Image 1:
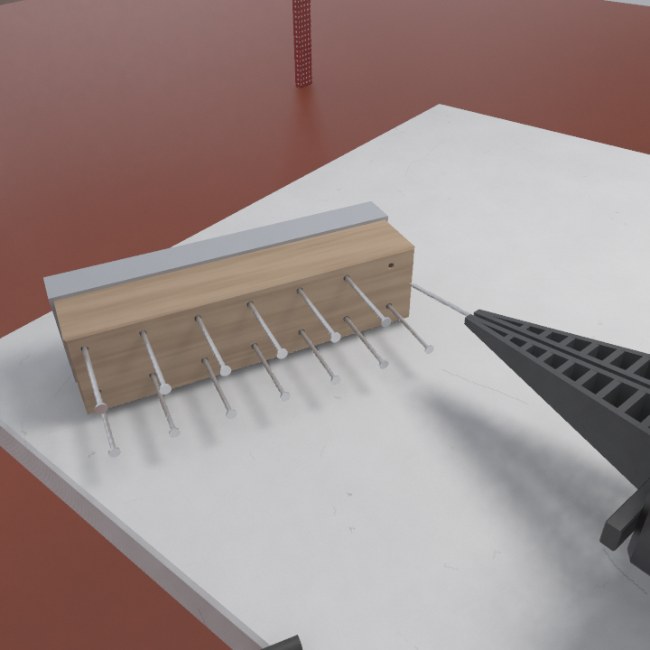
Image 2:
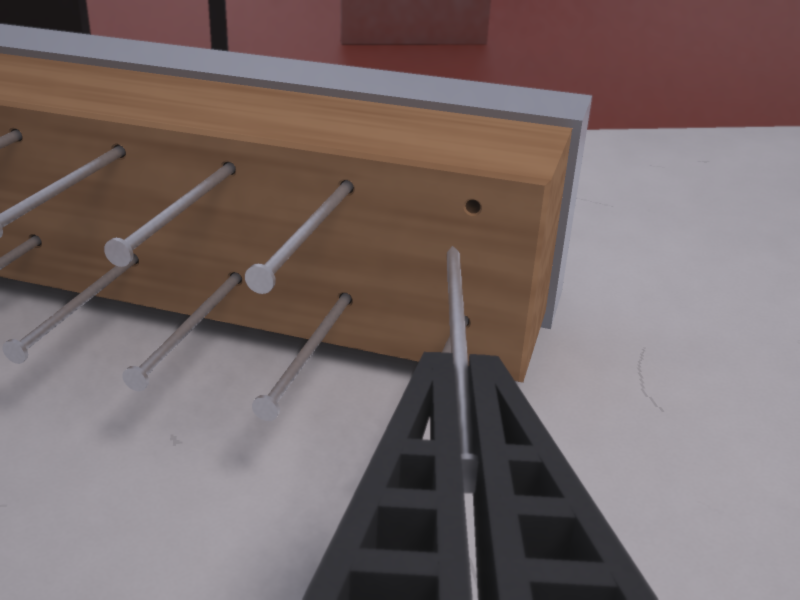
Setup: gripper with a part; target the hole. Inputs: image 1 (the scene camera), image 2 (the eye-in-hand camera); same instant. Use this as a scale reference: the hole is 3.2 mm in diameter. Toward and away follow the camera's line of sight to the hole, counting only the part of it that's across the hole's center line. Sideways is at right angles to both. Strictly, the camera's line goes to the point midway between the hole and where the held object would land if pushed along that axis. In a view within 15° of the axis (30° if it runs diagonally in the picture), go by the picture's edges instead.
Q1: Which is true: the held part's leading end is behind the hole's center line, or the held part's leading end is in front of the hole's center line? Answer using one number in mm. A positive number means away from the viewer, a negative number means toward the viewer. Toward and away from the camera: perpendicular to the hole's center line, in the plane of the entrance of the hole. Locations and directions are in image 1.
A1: 0

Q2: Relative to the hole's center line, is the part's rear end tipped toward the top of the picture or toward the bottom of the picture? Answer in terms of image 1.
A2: up

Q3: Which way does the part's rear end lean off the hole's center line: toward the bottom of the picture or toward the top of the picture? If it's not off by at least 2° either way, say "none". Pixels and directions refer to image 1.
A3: up

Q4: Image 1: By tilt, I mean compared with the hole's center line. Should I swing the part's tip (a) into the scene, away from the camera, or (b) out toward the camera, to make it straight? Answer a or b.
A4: a

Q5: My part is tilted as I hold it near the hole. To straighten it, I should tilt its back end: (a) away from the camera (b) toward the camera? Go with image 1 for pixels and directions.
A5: b
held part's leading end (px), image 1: [409, 283]
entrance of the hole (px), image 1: [391, 265]
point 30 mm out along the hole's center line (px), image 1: [419, 293]
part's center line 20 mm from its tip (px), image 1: [437, 298]
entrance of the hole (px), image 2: [472, 207]
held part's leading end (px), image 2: [452, 246]
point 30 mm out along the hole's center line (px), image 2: [436, 269]
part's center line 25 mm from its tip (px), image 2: [456, 308]
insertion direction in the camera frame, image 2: [0.30, -0.47, 0.83]
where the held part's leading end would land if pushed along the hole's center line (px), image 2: [474, 208]
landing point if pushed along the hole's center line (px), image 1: [391, 265]
